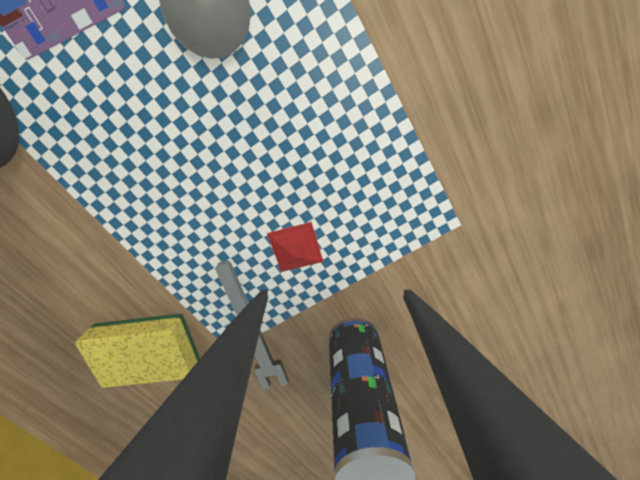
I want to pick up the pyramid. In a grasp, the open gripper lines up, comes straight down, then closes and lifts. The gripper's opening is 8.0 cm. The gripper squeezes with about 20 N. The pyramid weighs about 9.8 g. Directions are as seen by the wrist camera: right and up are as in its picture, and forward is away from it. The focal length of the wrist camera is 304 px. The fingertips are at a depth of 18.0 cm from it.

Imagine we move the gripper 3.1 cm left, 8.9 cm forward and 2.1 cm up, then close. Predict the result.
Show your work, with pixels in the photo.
Open fingertips: (250, 252) and (340, 252)
Their height above the table: 1.1 cm
Way in: clear.
The fingers overlap it by 0.6 cm from their tips.
They meet a corner or a slope.
That's too steep for friction to hold.
Answer: It slips out of the fingers as they lift.
